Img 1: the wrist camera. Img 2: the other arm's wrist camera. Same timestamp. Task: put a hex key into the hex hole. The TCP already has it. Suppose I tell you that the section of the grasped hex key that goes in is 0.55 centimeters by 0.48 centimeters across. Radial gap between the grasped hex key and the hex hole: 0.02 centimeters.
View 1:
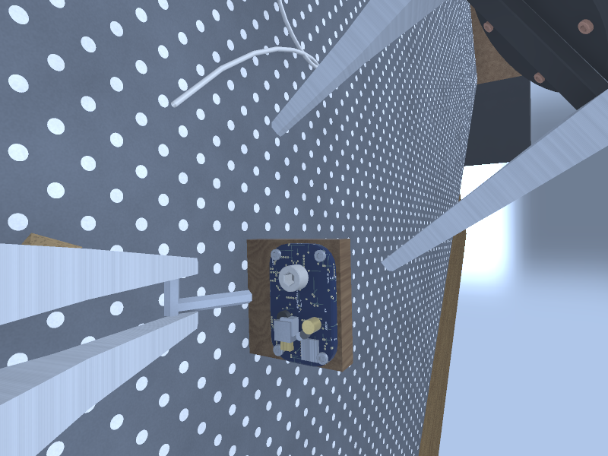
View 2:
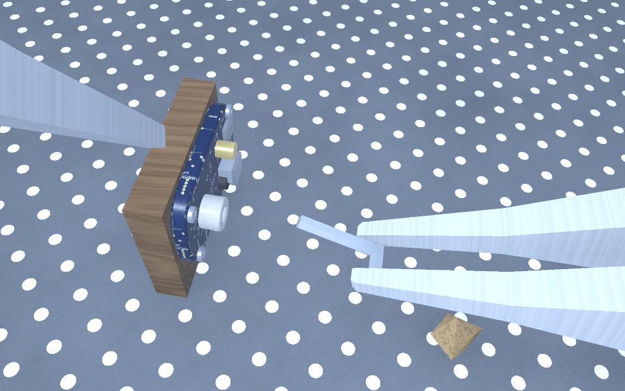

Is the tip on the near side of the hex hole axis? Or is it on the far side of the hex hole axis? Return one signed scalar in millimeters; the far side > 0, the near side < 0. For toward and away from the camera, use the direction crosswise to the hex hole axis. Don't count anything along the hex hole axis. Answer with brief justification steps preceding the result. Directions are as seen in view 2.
View 2: tip at [298, 221], hex hole at [224, 214]
View 1: tip at [249, 296], hex hole at [288, 279]
Let g be the gap along the axis, d the offset away from view 2's camera, and s the offset downward in view 2
s ≈ -1.8 mm
In view 2 it looks 26.5 mm out along the axis: 0.98 g + 0.2 d = 26.5
In view 1 it looks 17.6 mm out along the axis: 0.56 g + 0.78 d + 0.26 s = 17.6
Solving: g = 26.1 mm, d = 4.4 mm
So: 4.4
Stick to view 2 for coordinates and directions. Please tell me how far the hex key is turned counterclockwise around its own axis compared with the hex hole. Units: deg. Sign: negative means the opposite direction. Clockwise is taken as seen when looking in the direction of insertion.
-1
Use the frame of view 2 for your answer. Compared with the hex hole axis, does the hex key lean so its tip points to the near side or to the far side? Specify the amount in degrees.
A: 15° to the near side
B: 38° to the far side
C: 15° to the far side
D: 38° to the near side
A
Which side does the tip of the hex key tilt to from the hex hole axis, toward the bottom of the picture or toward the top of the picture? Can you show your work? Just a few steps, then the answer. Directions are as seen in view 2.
Tip at [298, 221]
30 mm back along its center line: [371, 249]
If it were straight, that would be at [380, 234]
The difference has a component of 16.7 px toward the bottom of the picture
At about 2.73 px/mm, that's 16.7 / 2.73 = 6.1 mm
Its rear end leans asin(6.1 / 30) = 12° that way, so its tip points toward the top of the picture
So: up
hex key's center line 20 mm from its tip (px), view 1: [204, 302]
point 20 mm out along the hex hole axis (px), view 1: [263, 285]
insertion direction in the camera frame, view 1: [0.51, -0.02, 0.86]
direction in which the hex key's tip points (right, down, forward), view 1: [0.77, 0.00, 0.64]
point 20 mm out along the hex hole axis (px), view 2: [279, 223]
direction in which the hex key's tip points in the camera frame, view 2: [-0.91, -0.36, -0.21]
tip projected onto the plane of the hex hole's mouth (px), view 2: [227, 209]
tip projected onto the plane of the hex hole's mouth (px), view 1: [284, 286]
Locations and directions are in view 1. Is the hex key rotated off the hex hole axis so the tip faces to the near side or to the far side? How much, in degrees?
18° to the near side
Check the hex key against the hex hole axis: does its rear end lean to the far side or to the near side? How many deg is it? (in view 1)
18° to the far side
